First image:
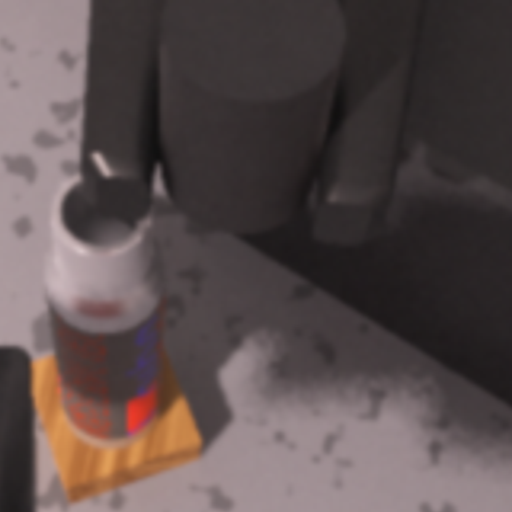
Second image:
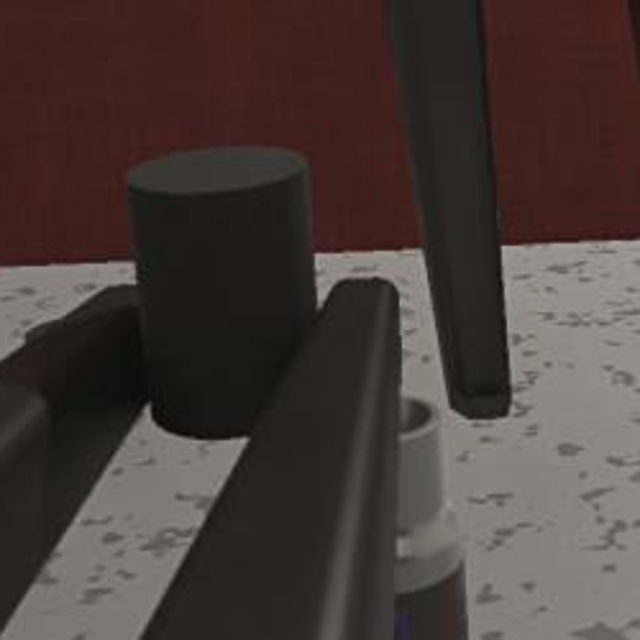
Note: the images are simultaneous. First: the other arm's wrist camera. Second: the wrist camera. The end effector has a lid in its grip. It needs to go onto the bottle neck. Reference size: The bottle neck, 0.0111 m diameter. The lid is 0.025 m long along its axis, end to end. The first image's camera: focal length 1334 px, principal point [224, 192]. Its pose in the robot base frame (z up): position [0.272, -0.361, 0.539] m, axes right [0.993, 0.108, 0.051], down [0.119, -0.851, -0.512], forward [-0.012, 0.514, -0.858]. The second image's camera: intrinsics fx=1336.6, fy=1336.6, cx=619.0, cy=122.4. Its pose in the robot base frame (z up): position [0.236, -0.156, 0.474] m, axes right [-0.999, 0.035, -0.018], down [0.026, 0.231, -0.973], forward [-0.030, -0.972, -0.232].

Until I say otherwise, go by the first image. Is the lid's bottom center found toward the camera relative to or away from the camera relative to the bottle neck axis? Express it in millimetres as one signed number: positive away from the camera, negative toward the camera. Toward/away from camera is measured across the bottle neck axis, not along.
3.4
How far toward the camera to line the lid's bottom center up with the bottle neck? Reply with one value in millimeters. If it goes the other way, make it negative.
3.4
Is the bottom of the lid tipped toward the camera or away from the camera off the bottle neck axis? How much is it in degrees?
0 degrees
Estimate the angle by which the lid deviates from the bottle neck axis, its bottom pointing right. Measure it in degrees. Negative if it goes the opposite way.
0
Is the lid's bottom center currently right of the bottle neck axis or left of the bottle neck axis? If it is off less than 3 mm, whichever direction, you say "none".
Right
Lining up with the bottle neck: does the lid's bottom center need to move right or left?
Left
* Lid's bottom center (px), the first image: [237, 166]
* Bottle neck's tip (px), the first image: [101, 210]
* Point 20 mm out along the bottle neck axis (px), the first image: [95, 107]
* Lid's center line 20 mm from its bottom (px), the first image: [249, 57]
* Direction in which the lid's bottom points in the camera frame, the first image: [-0.05, 0.51, 0.86]
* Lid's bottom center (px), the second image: [239, 403]
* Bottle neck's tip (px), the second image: [388, 416]
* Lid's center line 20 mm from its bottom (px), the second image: [222, 216]
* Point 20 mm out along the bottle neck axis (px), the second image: [377, 239]
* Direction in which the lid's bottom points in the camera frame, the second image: [0.02, 0.97, 0.23]
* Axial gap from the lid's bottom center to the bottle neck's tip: 4.4 mm
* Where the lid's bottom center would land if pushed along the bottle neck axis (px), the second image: [242, 442]
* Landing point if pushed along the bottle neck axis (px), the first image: [235, 187]
